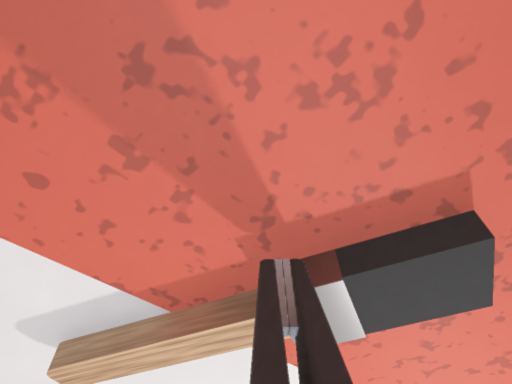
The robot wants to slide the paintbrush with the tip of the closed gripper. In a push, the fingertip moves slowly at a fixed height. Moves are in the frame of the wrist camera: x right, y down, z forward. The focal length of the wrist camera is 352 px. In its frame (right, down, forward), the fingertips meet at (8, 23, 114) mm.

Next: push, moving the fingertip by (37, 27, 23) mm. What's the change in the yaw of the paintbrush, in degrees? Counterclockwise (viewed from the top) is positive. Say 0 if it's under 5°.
-24

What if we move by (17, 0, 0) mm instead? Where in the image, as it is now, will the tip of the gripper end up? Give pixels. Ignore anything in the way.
(335, 262)

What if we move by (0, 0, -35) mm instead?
(292, 293)

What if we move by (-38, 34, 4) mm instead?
(165, 360)
